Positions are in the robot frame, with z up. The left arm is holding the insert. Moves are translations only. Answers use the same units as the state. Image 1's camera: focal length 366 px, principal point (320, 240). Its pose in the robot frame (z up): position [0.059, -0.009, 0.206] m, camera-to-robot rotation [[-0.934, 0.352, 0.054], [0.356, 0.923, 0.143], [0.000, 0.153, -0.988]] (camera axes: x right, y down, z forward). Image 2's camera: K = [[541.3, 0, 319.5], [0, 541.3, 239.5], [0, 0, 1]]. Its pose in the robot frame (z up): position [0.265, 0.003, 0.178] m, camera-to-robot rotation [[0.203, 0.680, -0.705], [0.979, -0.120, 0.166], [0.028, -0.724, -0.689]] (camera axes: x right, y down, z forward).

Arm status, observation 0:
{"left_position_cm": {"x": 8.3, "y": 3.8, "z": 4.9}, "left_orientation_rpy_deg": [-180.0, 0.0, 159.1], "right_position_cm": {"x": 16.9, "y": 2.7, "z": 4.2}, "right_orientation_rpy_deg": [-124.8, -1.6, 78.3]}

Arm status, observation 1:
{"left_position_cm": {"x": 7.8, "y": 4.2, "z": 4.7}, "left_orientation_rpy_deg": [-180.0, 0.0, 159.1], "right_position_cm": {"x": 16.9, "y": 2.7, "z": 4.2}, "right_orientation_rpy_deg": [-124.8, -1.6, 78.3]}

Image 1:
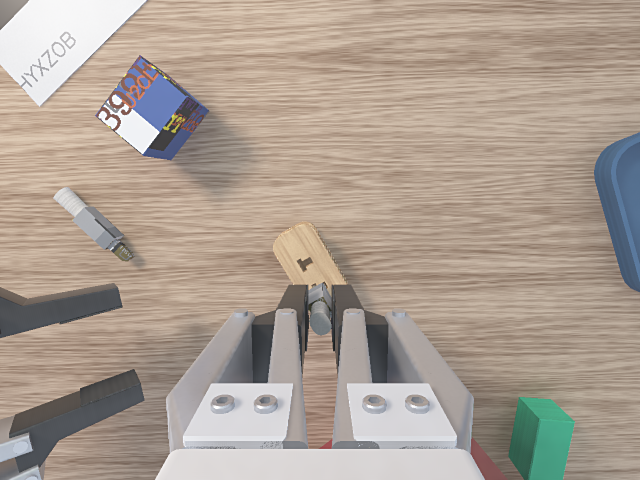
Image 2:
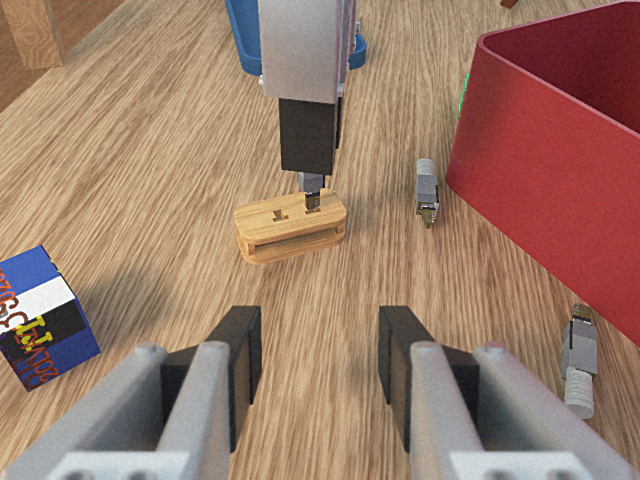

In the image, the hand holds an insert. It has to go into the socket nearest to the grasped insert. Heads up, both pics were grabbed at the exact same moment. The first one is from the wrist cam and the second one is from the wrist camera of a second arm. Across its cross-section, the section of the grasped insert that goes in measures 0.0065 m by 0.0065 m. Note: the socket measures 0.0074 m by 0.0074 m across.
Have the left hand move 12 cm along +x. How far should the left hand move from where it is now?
{"x": 12.0, "y": 0.0, "z": 0.0}

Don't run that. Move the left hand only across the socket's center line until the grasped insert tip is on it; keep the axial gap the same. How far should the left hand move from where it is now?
{"x": 0.0, "y": 0.0, "z": 0.0}
